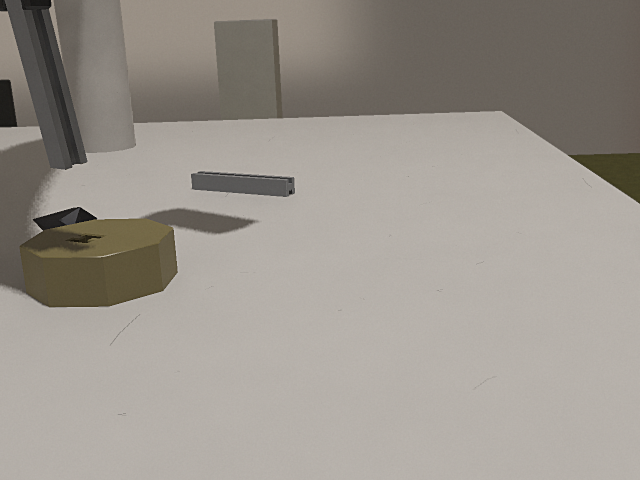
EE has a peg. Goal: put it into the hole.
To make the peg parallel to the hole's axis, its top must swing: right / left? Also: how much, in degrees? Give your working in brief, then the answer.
Tip at [69, 165]
50 mm back along its center line: [42, 63]
If it were straight, that would be at [55, 61]
The difference has a component of 13.2 px left
At about 2.23 px/mm, that's 13.2 / 2.23 = 5.9 mm
Its top leans asin(5.9 / 50) = 7° that way, so its tip points right
Answer: Right, 7 deg
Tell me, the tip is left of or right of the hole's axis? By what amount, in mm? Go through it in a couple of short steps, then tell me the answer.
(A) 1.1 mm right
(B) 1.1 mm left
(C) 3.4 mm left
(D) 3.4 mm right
Tip at [69, 165], hole at [85, 238]
Gap along the axis ≈ 38.6 mm
Pushed straight in, it lands at [79, 240]
Its miss has a component of 6.9 px left
Scale that way ≈ 2.05 px/mm
Offset = 6.9 / 2.05 = 3.4 mm
Answer: C
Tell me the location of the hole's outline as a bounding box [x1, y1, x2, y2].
[68, 233, 102, 242]
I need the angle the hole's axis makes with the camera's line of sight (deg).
75 deg
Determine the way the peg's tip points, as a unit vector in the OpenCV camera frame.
[0.13, 0.92, 0.36]
